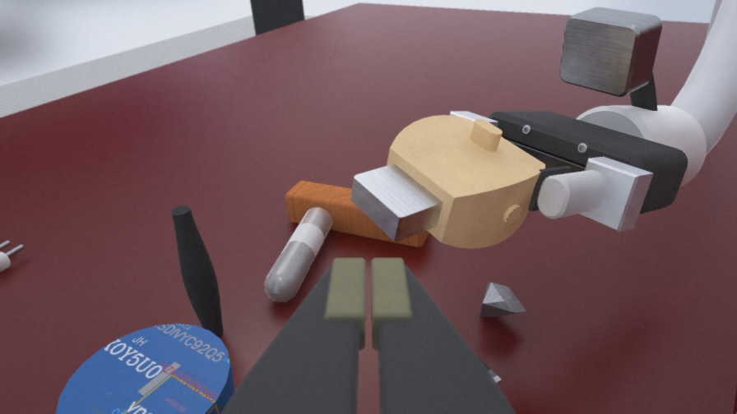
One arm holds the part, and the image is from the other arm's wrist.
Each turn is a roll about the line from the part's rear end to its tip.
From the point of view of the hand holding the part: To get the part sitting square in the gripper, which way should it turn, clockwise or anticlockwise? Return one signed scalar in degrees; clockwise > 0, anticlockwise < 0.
11.8
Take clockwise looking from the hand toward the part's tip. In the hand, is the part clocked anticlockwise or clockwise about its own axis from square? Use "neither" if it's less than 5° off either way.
Anticlockwise
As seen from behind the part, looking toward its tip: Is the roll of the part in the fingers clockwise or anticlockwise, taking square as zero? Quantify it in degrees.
Anticlockwise, 11.8°
